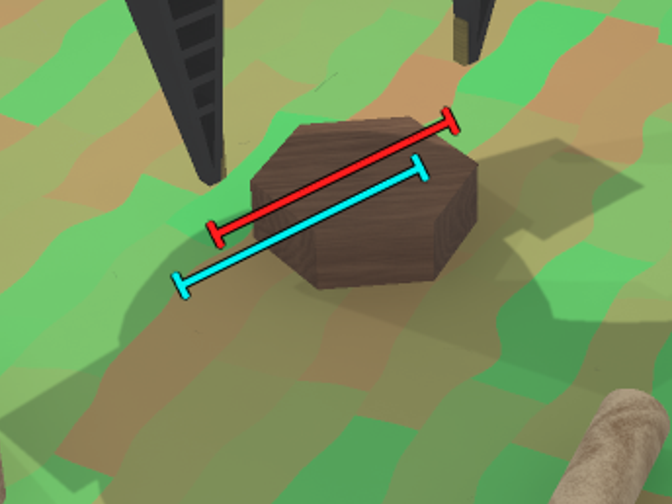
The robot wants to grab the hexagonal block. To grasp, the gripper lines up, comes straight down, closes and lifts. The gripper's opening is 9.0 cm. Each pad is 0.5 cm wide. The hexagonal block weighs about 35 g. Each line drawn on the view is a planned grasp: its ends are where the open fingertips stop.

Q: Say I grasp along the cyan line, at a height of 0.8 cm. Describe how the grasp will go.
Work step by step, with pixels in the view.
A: Open fingertips: [180, 285] and [420, 167]
Way in: a finger hits the hexagonal block at [415, 131].
Answer: A finger hits the hexagonal block on the way in.
